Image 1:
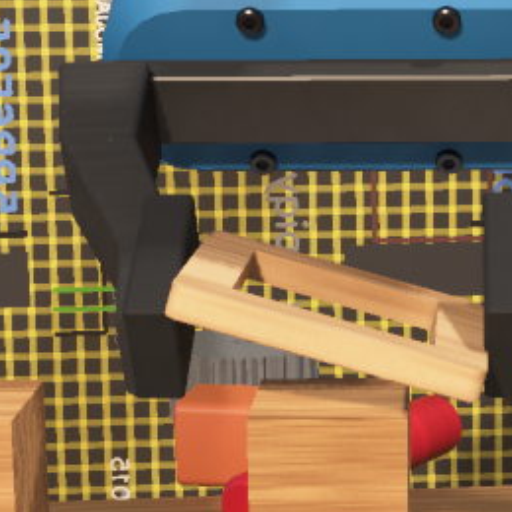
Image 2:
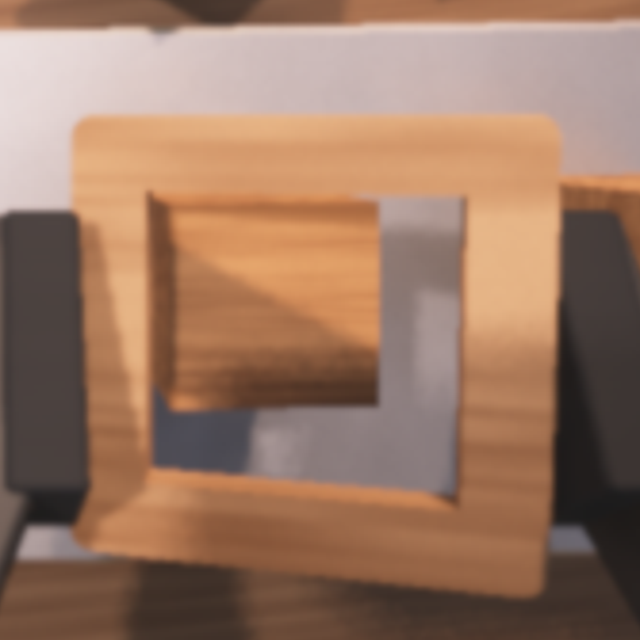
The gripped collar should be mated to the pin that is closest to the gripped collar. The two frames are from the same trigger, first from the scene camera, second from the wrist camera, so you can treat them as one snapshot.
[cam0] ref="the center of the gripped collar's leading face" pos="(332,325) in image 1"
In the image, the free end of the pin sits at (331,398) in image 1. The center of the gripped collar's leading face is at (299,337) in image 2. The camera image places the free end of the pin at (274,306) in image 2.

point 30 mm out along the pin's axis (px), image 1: (328,208)
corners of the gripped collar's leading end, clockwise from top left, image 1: (205,256), (477,332), (478,406), (161,316)
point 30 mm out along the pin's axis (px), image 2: (358,359)
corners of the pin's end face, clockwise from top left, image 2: (169,204), (379,201), (379,407), (171,410)
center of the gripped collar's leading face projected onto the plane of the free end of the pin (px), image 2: (273,319)
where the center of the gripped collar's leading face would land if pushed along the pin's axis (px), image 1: (333,395)

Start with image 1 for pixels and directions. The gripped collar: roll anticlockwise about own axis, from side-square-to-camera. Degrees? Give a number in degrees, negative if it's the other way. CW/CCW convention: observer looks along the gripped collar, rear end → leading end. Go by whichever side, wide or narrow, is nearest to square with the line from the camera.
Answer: -0.4

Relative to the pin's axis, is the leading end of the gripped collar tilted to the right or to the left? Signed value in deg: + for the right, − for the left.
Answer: -16.3

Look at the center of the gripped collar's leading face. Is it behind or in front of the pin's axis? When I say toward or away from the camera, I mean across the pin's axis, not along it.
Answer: behind

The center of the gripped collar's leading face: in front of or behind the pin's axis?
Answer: behind
